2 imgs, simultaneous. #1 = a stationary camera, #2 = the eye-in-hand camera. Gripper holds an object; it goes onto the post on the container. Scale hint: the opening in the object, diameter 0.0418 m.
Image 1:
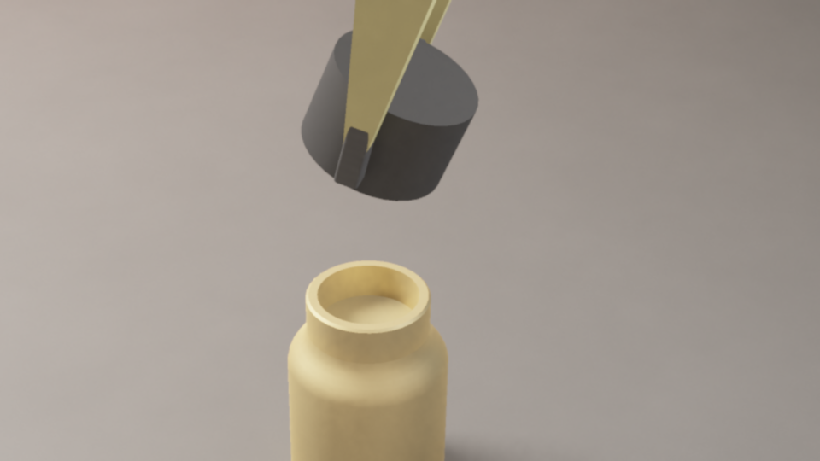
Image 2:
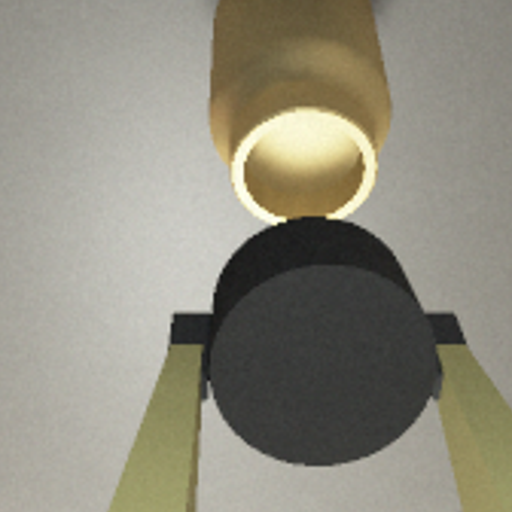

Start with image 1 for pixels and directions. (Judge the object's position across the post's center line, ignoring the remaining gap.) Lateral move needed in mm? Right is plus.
-0.8 mm
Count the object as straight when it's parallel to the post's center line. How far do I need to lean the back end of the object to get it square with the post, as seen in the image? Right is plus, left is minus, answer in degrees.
-21°
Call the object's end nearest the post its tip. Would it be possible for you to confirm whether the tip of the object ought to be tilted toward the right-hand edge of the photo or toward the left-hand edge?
It ought to be tilted toward the right-hand edge.
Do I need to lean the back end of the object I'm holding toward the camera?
No.
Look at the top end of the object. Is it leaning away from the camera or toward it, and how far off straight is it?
Toward the camera, 7 degrees
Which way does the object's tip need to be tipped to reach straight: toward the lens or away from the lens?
Toward the lens, by 7°.
